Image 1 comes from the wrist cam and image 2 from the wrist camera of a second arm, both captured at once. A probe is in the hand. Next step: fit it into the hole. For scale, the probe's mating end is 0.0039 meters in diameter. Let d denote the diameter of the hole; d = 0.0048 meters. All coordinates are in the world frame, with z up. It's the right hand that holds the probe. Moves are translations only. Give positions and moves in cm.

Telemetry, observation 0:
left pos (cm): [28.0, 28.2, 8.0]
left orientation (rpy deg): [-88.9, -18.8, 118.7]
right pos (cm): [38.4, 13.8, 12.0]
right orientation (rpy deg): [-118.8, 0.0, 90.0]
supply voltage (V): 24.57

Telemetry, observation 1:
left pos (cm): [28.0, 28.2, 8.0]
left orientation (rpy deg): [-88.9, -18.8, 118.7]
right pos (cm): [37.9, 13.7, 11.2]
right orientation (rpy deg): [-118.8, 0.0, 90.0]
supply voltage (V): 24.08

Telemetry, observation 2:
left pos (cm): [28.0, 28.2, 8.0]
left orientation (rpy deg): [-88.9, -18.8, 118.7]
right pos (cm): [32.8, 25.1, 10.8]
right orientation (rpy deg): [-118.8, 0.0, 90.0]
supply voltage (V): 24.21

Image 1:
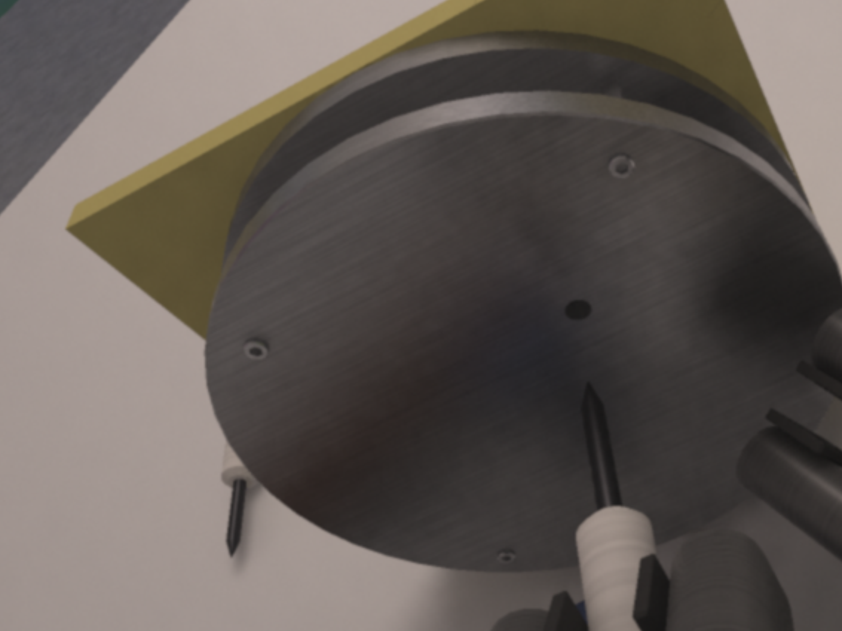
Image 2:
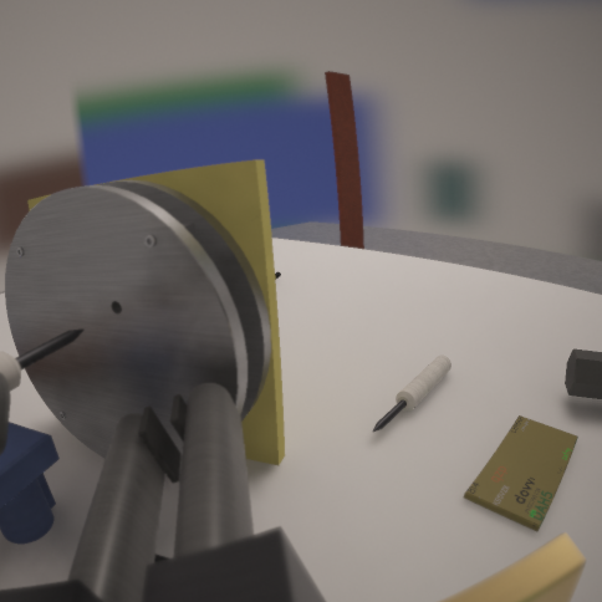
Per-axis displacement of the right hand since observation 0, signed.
[-5.6, 11.3, -1.2]
